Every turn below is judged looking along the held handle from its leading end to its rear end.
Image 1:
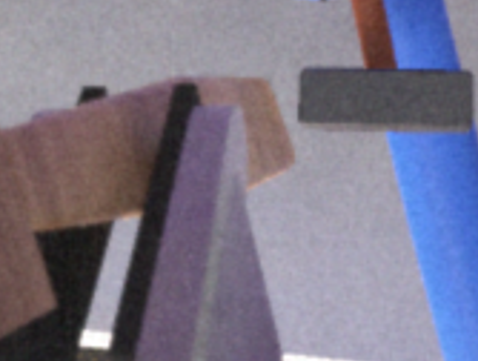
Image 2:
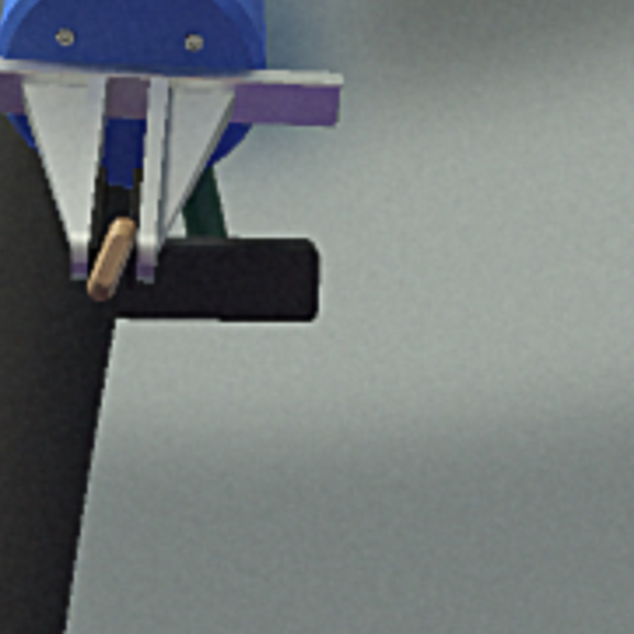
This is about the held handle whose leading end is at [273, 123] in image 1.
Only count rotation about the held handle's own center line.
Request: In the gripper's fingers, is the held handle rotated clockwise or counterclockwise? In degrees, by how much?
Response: 20° clockwise

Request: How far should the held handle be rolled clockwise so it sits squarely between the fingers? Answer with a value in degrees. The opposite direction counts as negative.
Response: -20
